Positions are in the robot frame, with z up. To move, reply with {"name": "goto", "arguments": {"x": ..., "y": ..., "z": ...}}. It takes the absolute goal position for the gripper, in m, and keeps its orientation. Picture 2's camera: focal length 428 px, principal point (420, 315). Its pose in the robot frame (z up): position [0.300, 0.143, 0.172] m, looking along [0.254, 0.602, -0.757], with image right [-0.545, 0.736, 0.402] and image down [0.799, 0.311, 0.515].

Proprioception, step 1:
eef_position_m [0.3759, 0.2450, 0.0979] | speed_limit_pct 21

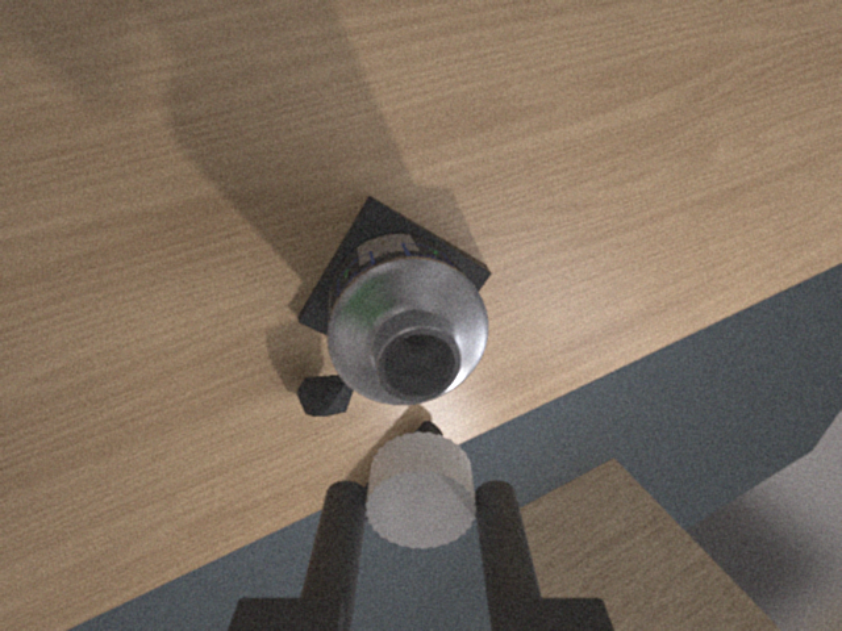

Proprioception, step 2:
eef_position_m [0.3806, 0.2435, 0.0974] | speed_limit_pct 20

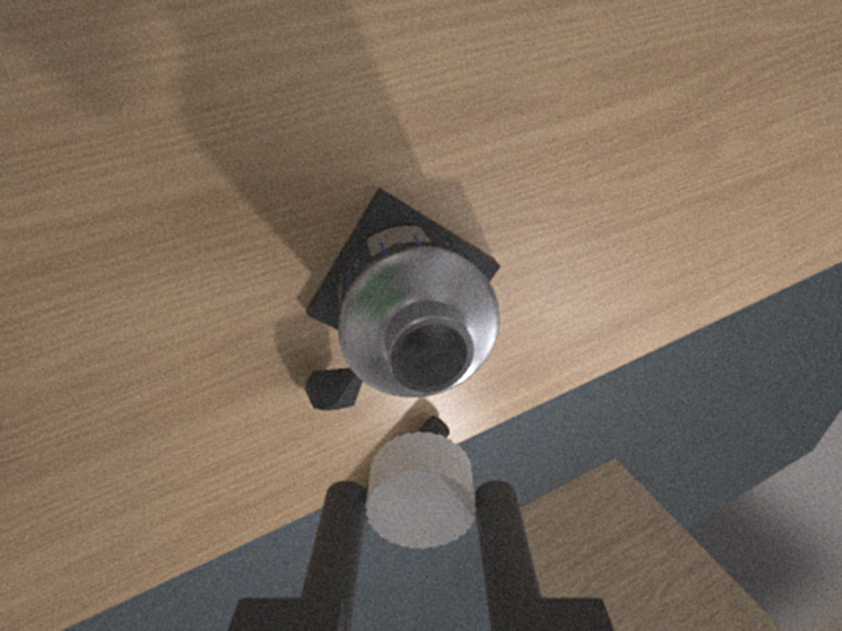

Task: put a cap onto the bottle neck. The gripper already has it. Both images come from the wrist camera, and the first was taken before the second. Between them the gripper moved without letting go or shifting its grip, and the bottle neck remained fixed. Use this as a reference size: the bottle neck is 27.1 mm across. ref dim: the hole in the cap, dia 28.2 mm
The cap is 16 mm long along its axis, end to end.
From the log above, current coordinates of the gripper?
[0.3806, 0.2435, 0.0974]
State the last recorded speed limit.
20%
